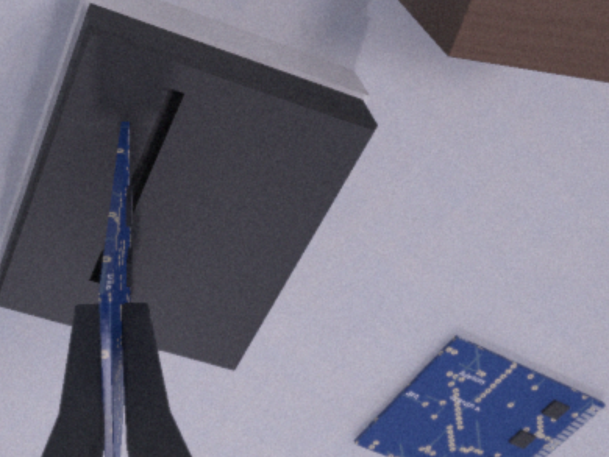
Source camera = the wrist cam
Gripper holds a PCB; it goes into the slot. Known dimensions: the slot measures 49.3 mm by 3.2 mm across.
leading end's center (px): (126, 224)
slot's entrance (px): (133, 193)
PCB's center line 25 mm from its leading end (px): (119, 295)
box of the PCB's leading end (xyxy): [121, 123, 131, 312]
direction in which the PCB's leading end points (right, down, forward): [0.05, -0.54, 0.84]
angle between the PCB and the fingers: 4.8°
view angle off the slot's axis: 30.5°
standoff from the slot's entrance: 2.4 mm
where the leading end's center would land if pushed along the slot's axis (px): (126, 218)

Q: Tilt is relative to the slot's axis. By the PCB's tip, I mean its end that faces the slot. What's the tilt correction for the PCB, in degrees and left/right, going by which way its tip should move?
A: 3.1° left

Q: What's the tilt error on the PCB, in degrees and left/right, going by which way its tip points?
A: 3.1° right

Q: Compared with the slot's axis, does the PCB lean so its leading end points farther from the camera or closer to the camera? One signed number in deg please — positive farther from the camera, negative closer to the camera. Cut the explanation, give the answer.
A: +0.9

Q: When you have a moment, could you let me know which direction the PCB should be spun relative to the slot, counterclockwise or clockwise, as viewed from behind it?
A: Clockwise

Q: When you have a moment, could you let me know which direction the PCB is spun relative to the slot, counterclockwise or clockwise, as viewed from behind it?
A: Counterclockwise

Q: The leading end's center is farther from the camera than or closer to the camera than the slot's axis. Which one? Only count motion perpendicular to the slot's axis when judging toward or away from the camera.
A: farther

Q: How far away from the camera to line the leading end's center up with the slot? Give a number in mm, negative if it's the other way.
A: -6.2
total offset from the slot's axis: 6.4 mm
